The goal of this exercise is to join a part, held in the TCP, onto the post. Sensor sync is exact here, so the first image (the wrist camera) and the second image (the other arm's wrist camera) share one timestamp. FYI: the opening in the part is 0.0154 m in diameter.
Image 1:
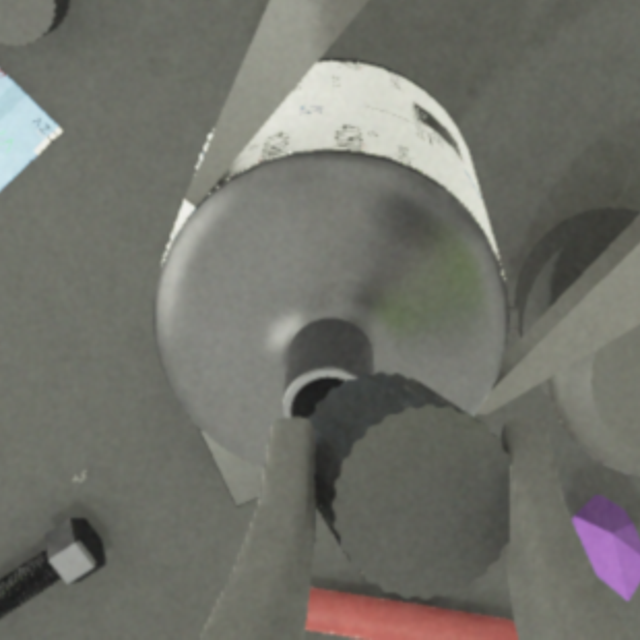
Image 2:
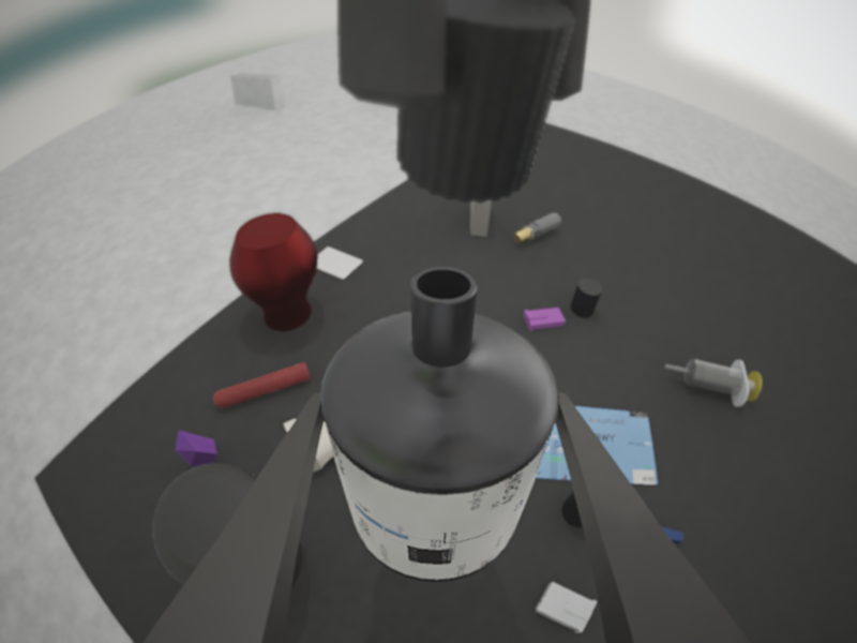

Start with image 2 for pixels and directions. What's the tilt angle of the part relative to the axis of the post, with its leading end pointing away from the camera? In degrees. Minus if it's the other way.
21
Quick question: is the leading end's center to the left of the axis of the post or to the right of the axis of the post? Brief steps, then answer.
Leading end at (464, 156), post at (443, 283)
Gap along the axis ≈ 32.2 mm
Pushed straight on, it lands at (455, 323)
Its miss has a component of 13.8 px to the right
Scale that way ≈ 4.96 px/mm
Offset = 13.8 / 4.96 = 2.8 mm
So: right
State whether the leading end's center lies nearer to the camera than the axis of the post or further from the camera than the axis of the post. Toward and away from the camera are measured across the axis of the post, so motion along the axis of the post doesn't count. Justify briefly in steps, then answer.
Image 2: leading end at (464, 156), post at (443, 283)
Image 1: leading end at (379, 453), post at (328, 411)
Let g be the gap along the axis, d the offset away from image 2's camera, and s the offset to the right in image 2
s ≈ 2.8 mm
In image 2 it looks 19.4 mm out along the axis: 0.83 g + 0.55 d - 0.01 s = 19.4
In image 1 it looks 6.6 mm across the axis (right is positive): -0.65 d - 0.76 s = 6.6
Solving: g = 32.3 mm, d = -13.4 mm
So: nearer
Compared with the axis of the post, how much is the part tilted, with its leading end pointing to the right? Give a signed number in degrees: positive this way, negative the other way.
-5
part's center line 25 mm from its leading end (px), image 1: (426, 501)
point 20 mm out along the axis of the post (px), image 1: (326, 483)
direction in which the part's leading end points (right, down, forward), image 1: [-0.20, 0.03, 0.98]
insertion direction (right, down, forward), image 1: [-0.02, -0.29, 0.96]
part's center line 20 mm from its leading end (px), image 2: (483, 35)
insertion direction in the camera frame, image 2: [-0.01, 0.78, 0.62]
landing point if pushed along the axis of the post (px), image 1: (375, 340)
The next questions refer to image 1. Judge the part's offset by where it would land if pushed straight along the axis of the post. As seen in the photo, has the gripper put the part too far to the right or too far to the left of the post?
It has put it too far to the right.
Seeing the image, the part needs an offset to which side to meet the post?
The left
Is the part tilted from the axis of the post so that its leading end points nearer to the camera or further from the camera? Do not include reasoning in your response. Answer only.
further
